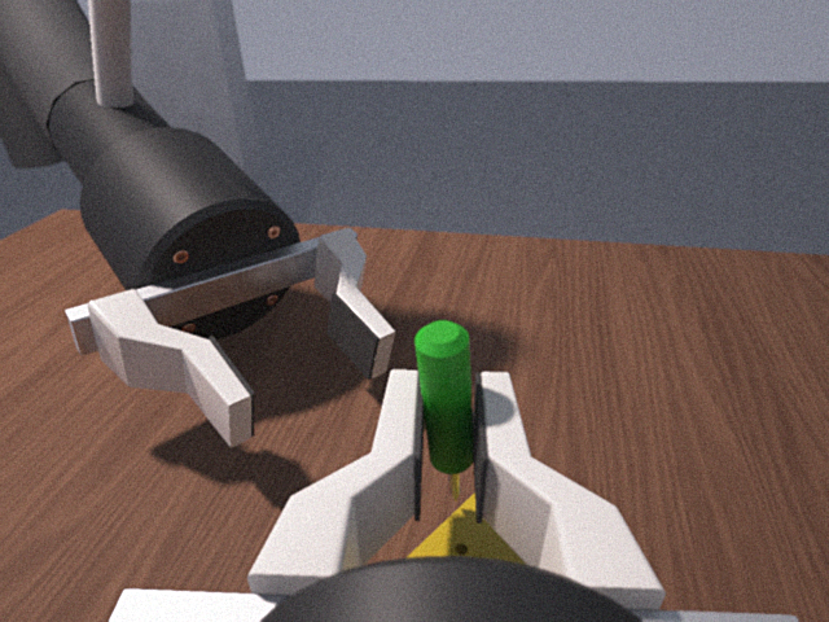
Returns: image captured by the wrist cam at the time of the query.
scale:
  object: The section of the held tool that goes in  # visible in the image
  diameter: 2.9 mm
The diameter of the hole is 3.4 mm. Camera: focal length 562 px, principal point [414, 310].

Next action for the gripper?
Swing the held tool's rear end 3° to the right and 6° further from the camera, pivoting on its tip. Shift the held tool 2 mm to the right and 13 mm nearer to the camera. Then slide it straight in.

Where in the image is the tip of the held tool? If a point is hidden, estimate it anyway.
[455, 500]

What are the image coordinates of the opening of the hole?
[461, 549]

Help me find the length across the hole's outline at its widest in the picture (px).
13

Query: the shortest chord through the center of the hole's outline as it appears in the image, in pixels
12

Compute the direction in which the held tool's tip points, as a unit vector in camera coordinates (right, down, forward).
[0.09, 0.79, 0.61]

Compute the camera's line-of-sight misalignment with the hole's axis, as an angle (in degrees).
35

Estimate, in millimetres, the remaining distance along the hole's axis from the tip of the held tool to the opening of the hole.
3 mm

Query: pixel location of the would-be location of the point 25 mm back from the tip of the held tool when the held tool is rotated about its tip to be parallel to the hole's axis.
[456, 433]

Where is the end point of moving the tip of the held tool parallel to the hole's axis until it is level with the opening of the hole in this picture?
[455, 507]
